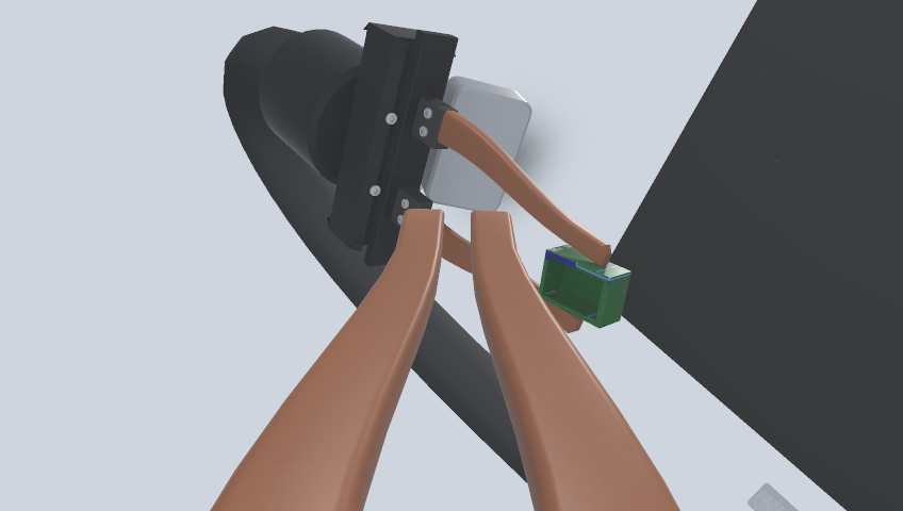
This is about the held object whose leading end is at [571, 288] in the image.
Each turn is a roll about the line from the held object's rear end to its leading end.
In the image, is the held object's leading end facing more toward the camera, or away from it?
Toward

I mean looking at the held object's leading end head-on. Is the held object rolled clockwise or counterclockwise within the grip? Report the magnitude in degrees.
Counterclockwise, 10°
